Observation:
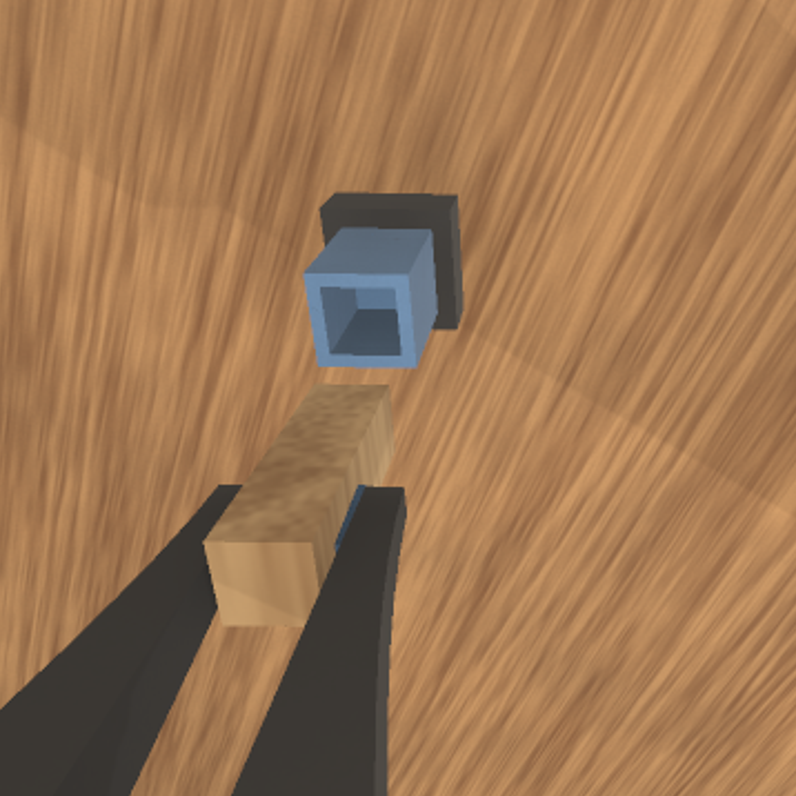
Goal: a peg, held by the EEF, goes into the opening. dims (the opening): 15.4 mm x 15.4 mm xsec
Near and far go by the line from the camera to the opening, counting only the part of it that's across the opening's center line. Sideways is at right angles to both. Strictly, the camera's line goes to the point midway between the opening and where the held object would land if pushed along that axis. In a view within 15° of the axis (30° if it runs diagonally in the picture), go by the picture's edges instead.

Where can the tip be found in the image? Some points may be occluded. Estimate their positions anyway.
(355,417)
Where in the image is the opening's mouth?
(361,322)
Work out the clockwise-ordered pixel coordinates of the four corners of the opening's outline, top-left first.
(319,287), (395,288), (401,356), (329,354)
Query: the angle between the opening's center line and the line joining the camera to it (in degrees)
28°
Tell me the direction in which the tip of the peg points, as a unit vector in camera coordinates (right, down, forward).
[-0.01, -0.43, 0.90]
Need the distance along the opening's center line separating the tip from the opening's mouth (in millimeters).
12.4 mm
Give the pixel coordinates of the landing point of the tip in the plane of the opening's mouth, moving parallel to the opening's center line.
(369,388)
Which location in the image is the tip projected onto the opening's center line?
(346,347)
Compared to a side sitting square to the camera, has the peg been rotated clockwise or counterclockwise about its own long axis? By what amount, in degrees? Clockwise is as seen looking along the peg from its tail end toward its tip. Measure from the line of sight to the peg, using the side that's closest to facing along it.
Counterclockwise, 30°
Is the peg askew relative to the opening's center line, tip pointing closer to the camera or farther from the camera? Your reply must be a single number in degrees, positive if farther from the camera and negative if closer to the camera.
4
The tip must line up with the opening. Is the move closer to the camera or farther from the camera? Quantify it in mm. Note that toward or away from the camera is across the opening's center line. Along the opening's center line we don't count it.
Closer, 13.9 mm
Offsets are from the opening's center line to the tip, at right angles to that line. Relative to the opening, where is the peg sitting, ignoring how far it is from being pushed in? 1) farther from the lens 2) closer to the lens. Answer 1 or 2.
1
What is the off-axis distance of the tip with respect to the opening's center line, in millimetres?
15.9 mm
